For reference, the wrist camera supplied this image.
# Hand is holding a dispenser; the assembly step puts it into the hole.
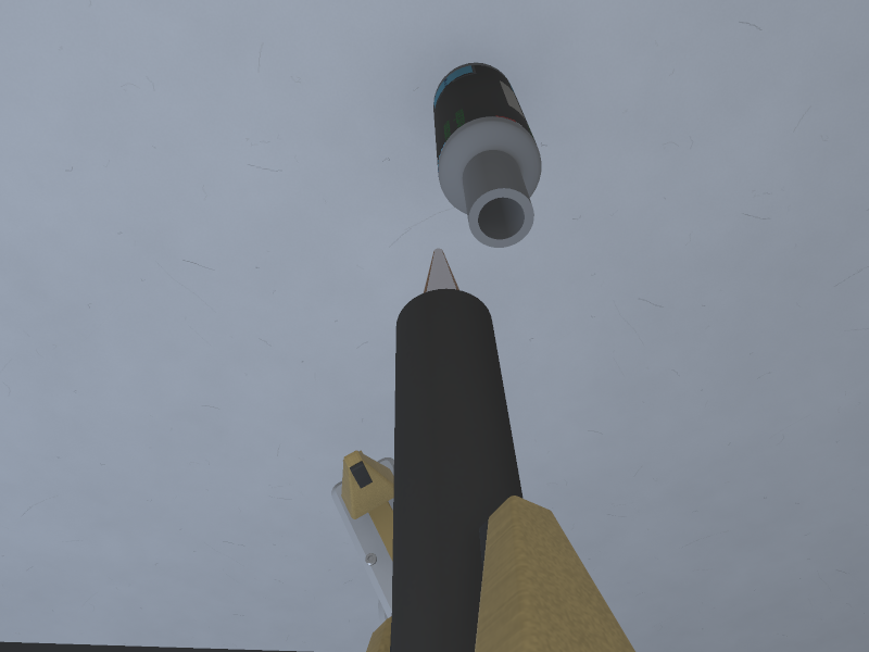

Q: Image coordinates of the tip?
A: (438, 252)
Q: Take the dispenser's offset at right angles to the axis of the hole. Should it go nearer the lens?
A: No
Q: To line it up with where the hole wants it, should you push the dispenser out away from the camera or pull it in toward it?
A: Push out
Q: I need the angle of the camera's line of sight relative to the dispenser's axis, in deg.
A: 32.9°
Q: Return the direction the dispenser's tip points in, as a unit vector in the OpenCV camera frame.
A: [-0.04, -0.64, 0.77]
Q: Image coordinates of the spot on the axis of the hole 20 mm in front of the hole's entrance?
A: (510, 257)
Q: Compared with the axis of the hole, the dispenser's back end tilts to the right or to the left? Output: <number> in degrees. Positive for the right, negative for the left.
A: 0.3
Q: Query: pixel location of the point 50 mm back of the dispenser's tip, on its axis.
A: (451, 418)
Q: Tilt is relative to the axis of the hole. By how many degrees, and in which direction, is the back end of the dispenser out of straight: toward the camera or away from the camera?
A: 3.1°, away from the camera
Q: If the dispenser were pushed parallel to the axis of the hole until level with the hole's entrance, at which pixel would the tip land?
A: (435, 201)
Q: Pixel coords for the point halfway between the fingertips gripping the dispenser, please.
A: (454, 574)
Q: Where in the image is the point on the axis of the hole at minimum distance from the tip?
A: (513, 271)
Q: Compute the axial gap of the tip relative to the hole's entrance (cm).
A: 2.6 cm
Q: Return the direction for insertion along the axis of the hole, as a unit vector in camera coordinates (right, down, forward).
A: [-0.02, -0.60, 0.80]
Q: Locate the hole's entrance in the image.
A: (501, 218)
